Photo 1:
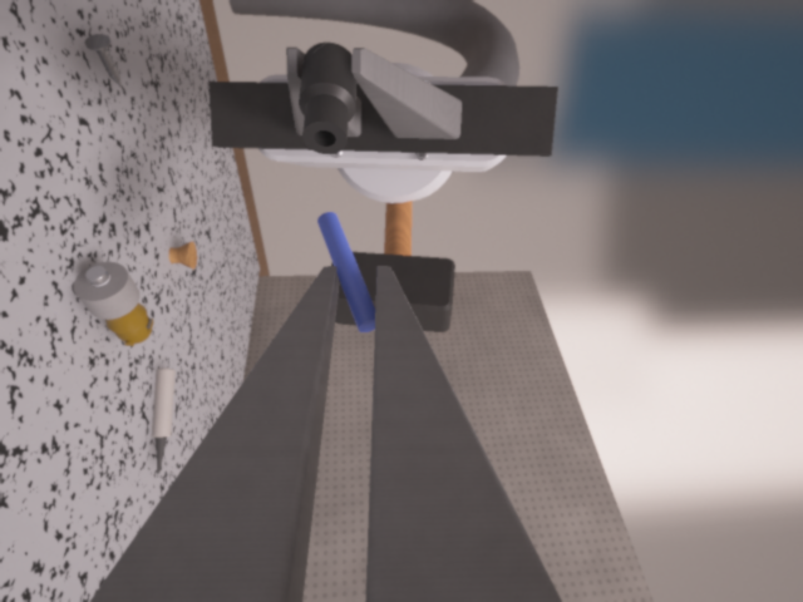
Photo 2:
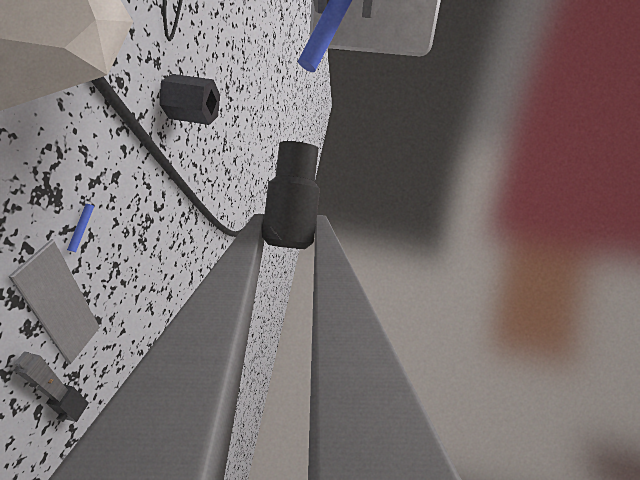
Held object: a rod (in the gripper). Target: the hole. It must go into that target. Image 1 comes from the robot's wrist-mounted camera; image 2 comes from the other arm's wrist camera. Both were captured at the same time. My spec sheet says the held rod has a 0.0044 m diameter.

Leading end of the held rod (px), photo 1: (327, 219)
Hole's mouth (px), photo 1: (325, 138)
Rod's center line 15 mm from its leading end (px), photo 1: (349, 275)
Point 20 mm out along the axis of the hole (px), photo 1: (319, 215)
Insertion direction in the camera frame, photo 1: [-0.02, -0.90, 0.44]
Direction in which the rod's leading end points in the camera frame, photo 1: [-0.36, -0.81, 0.46]
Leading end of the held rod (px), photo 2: (306, 66)
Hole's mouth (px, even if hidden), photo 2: (299, 146)
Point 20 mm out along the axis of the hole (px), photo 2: (309, 60)
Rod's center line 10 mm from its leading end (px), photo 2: (327, 25)
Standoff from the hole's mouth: 16.0 mm
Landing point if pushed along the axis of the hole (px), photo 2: (297, 139)
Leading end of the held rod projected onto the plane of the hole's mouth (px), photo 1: (331, 160)
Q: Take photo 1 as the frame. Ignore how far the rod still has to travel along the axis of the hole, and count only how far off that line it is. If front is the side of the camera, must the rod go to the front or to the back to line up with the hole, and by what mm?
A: To the front, 6.5 mm.
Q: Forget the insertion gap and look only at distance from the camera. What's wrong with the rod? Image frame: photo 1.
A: Too far from the camera.
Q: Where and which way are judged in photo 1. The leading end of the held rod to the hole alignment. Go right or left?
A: Left
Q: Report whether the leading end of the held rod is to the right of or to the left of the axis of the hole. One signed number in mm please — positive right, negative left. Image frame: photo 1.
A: 1.6
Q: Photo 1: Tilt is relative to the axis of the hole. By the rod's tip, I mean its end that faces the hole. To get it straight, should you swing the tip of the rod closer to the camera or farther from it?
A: closer
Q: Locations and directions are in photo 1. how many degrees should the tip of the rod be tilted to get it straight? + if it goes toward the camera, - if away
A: +7°
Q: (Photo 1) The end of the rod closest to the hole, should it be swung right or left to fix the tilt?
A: It should be swung right.
